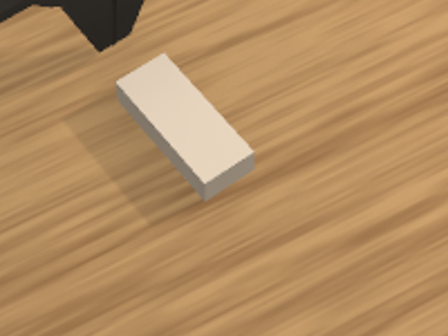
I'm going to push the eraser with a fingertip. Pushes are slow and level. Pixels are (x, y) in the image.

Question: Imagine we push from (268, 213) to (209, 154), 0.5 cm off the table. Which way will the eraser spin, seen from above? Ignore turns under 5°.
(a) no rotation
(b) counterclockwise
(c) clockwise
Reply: a
